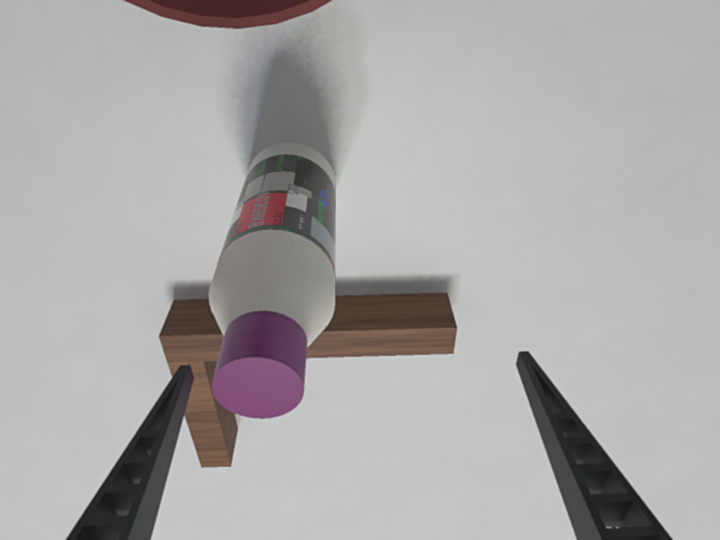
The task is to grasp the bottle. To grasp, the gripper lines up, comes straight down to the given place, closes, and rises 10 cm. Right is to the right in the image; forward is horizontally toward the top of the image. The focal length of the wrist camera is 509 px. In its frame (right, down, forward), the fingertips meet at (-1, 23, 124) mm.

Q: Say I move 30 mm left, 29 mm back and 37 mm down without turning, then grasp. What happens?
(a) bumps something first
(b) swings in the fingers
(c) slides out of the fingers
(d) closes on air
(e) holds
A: e

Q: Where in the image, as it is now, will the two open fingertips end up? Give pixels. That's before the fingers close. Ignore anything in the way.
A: (144, 350) and (381, 341)

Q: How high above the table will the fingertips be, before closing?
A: 121 mm
